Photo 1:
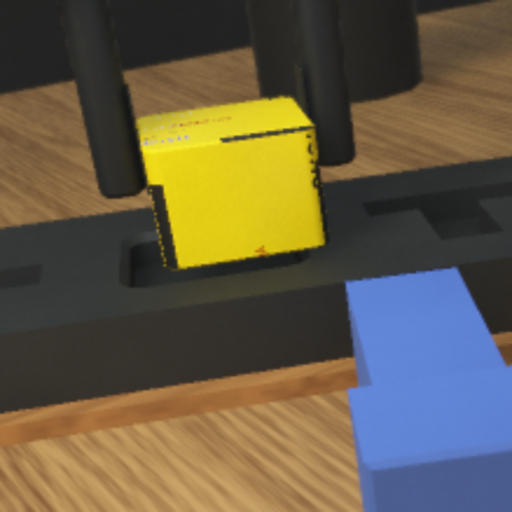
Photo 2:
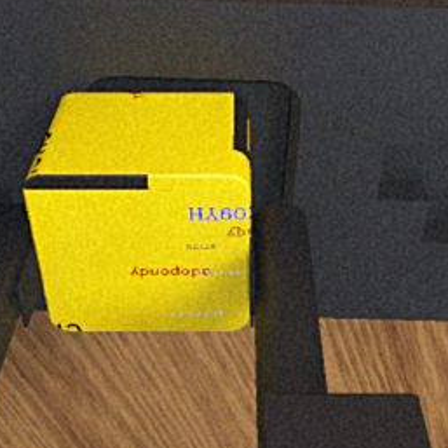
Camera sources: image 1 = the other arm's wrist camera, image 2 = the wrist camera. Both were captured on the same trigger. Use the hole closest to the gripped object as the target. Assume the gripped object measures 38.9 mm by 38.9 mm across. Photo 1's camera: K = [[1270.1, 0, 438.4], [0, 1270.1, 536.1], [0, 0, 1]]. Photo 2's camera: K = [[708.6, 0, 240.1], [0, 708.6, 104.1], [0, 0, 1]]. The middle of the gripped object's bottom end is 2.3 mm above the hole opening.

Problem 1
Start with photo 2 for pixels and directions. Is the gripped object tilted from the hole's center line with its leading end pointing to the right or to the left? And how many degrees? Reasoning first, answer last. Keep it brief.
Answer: Leading end at [157, 169]
20 mm back along its center line: [147, 232]
If it were straight, that would be at [147, 232]
The difference has a component of 0.0 px to the left
At about 5.24 px/mm, that's 0.0 / 5.24 = 0.0 mm
Its back end leans asin(0.0 / 20) = 0° that way
=> 0°
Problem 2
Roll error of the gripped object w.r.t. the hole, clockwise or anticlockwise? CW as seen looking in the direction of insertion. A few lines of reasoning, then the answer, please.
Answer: Across its leading end, its midline runs from [69, 169] to [245, 169]
Matched to the hole, that would run from [69, 166] to [245, 172]
So it's rolled about 2° anticlockwise
=> Anticlockwise
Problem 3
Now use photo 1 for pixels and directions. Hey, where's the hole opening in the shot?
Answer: [212, 248]
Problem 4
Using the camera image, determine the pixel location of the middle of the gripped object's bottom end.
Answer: [240, 235]
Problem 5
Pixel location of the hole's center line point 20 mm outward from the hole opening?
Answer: [197, 166]
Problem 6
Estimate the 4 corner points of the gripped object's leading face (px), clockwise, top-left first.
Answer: [159, 226], [305, 204], [329, 245], [168, 271]
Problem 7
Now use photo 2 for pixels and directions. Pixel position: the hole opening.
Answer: [193, 167]
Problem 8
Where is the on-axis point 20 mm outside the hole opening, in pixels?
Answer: [187, 229]
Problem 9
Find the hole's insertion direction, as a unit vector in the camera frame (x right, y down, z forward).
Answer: [0.00, -0.53, 0.85]
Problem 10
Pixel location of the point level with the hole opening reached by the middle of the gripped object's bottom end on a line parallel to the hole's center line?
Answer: [158, 163]
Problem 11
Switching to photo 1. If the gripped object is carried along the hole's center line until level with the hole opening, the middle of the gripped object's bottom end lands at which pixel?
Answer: [242, 244]
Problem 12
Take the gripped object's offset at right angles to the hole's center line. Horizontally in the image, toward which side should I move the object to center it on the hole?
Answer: The left.
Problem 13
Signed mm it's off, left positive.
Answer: -7.5 mm
